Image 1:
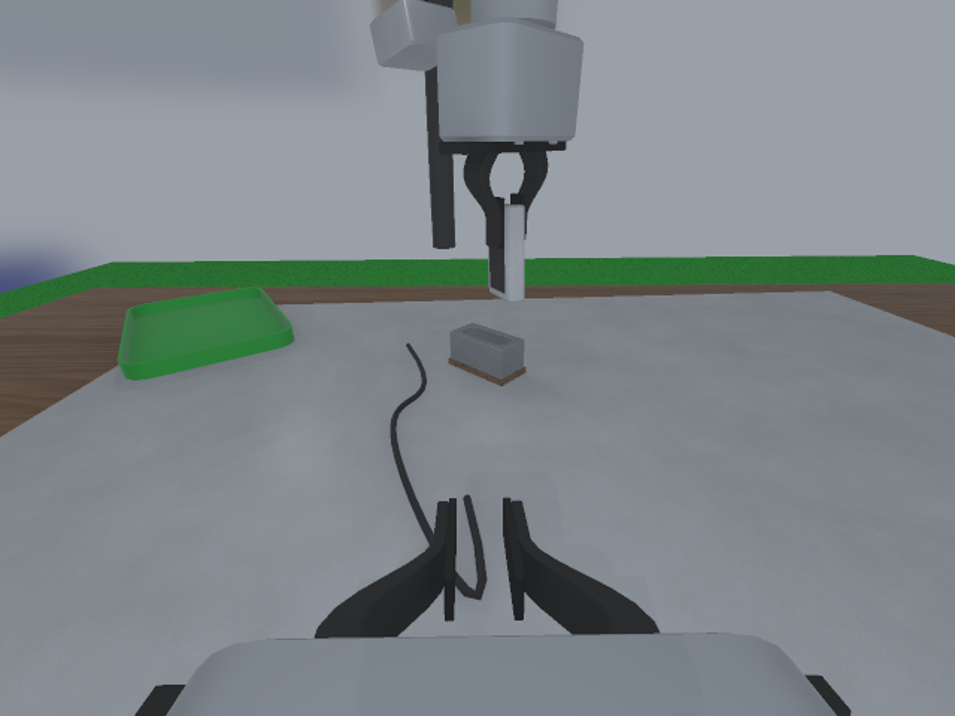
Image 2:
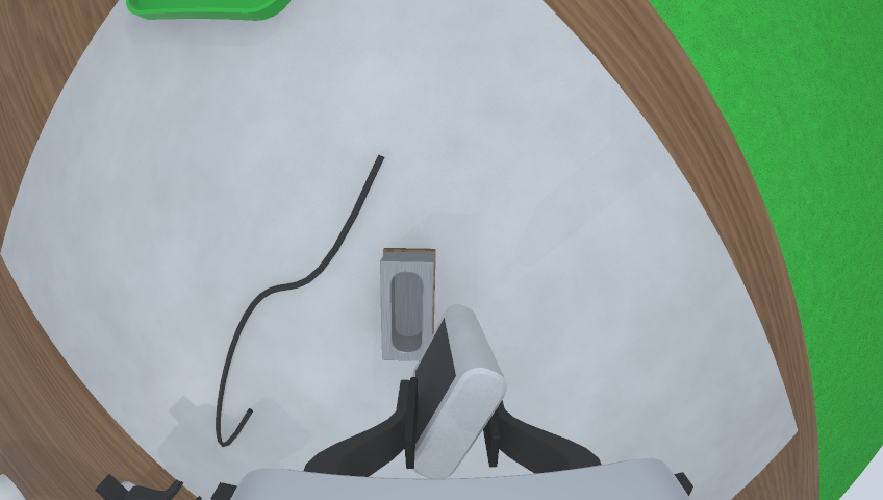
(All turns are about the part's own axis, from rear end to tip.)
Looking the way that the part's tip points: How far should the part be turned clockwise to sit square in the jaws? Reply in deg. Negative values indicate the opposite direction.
-27

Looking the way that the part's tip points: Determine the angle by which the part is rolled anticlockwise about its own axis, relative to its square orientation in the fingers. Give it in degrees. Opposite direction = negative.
-27

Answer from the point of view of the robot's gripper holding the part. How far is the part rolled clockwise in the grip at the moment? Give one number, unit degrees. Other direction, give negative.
27
